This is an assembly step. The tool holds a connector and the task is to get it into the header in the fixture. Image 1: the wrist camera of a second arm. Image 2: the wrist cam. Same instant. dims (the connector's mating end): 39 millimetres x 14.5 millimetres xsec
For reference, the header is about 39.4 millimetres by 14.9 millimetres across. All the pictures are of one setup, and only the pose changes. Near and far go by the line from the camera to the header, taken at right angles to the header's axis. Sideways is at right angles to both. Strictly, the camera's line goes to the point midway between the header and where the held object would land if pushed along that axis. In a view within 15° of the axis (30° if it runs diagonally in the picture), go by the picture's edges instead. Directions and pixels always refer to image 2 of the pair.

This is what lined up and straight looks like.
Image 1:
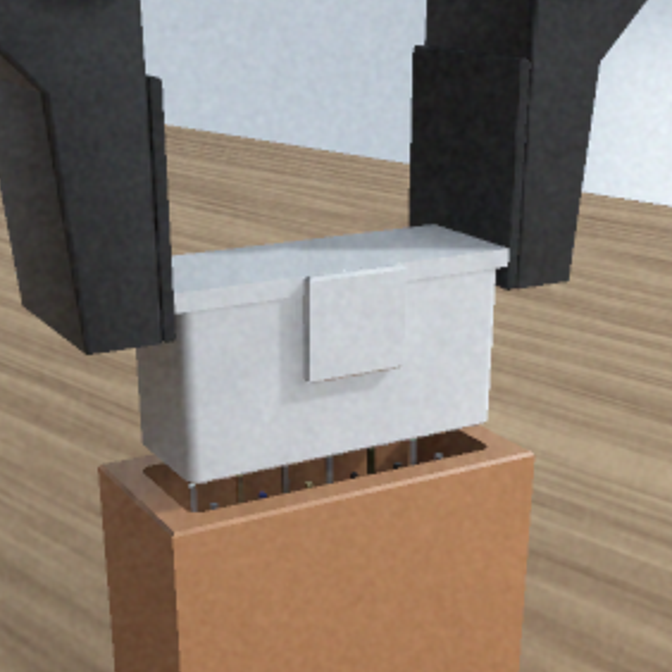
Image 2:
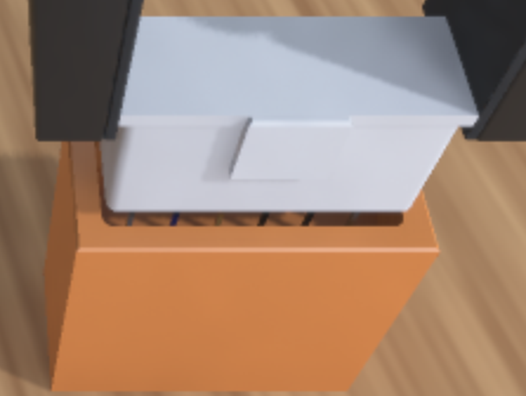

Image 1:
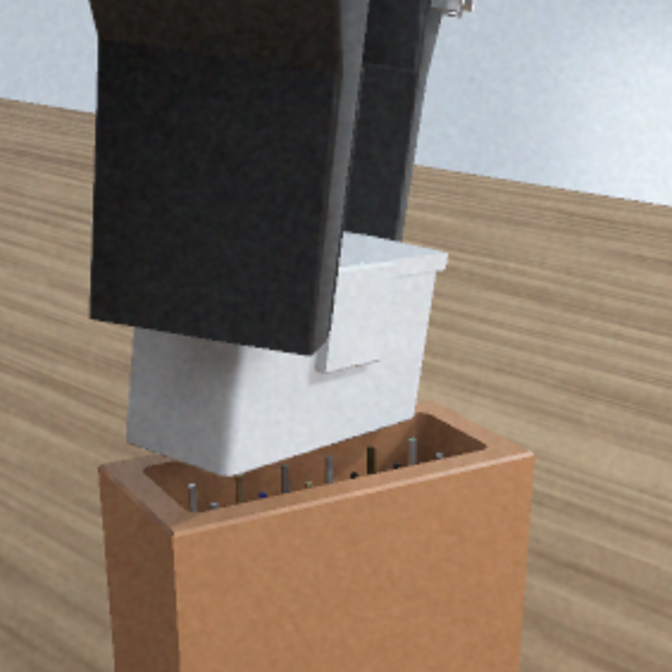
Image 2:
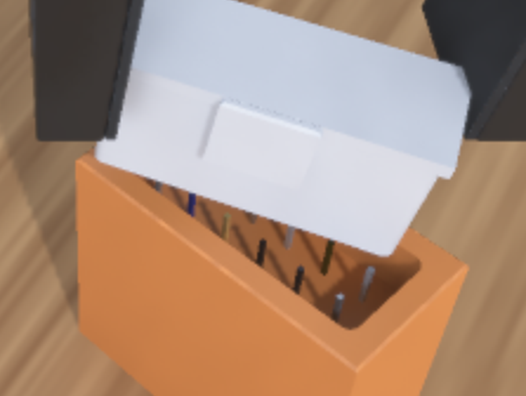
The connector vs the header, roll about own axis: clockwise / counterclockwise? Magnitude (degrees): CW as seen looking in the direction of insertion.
27° counterclockwise

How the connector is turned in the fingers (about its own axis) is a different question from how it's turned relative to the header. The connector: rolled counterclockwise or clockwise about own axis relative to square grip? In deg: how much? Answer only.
23° clockwise

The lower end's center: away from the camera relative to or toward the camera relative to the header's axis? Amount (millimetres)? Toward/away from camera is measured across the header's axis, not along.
4 mm away
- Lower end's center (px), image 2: [250, 165]
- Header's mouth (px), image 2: [261, 208]
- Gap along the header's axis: 4 mm

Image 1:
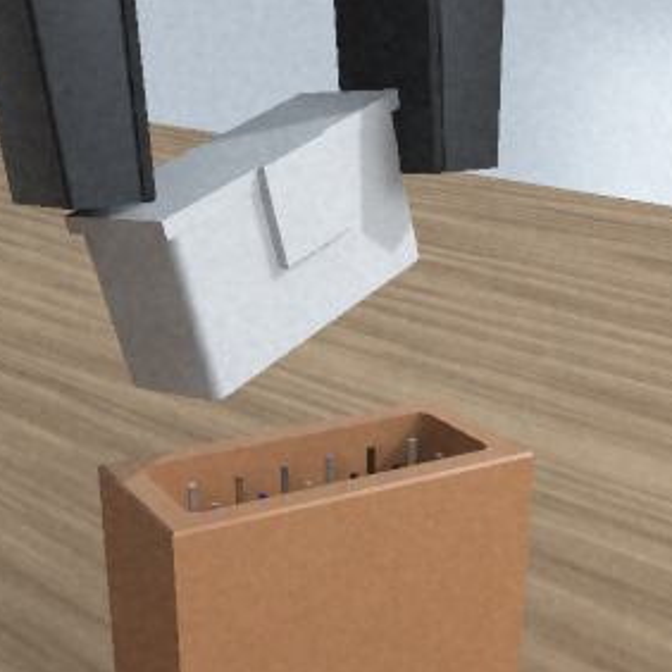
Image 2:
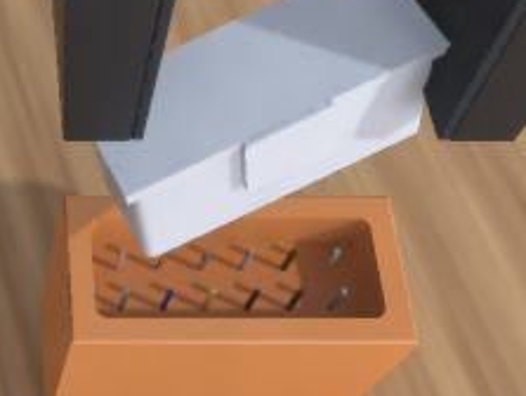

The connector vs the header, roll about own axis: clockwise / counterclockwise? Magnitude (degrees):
22° counterclockwise

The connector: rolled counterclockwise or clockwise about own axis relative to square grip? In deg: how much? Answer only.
22° counterclockwise

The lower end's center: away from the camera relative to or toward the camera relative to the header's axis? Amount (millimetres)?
10 mm away
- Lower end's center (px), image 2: [256, 152]
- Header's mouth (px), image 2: [235, 266]
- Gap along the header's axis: 14 mm

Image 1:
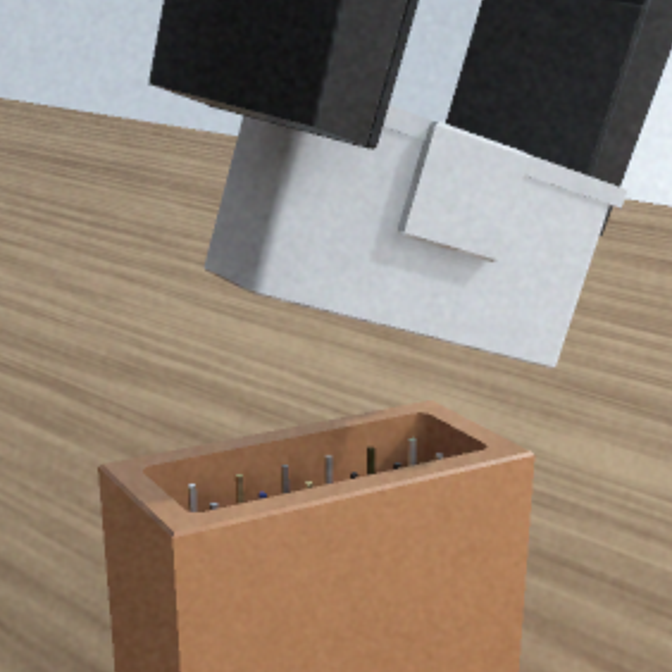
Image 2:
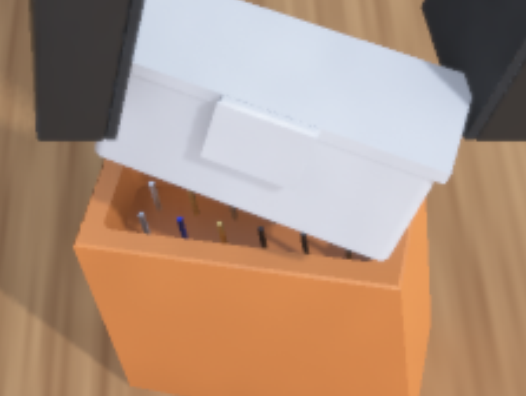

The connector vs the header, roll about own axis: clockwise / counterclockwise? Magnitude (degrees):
4° clockwise

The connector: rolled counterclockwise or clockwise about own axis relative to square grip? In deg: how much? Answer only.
26° clockwise

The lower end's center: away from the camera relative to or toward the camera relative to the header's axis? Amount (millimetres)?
8 mm toward
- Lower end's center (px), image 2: [250, 165]
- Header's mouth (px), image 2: [242, 203]
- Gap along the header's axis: 17 mm

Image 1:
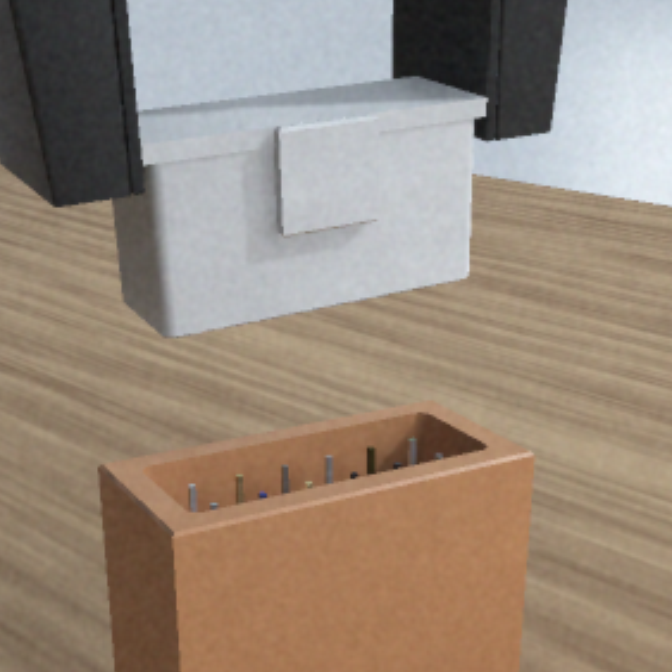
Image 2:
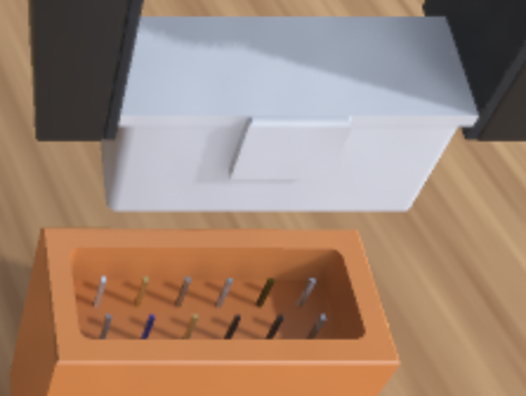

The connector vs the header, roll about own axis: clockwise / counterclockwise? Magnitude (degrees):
2° clockwise

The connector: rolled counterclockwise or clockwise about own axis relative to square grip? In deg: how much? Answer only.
0°

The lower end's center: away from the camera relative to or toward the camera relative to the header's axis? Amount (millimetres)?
8 mm away
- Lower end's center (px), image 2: [250, 165]
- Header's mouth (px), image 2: [215, 292]
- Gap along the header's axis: 18 mm

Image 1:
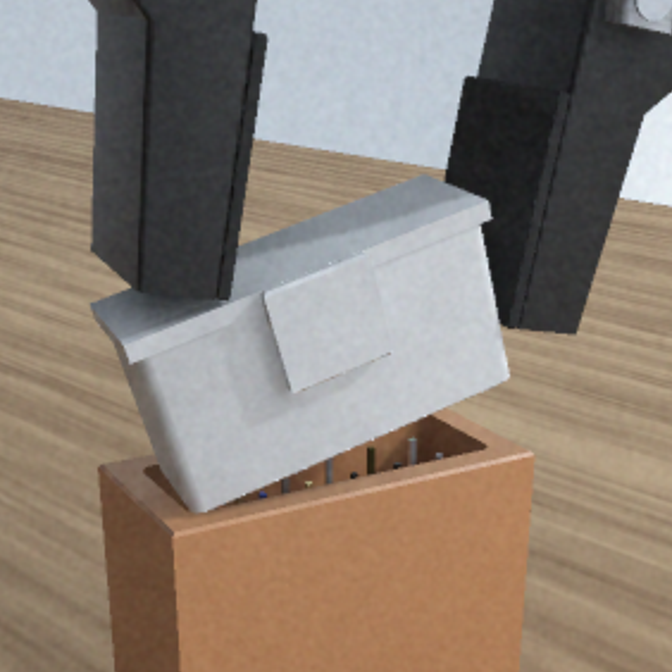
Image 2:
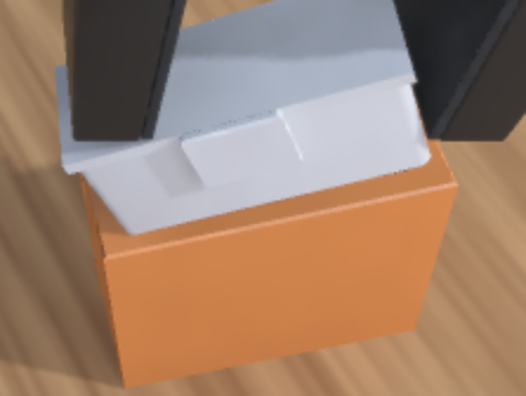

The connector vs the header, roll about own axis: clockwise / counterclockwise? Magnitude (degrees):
7° clockwise

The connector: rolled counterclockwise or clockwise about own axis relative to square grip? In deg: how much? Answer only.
1° counterclockwise

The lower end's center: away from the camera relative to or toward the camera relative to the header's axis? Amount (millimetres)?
4 mm toward
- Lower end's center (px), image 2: [263, 154]
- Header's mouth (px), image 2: [254, 154]
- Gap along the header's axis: 6 mm
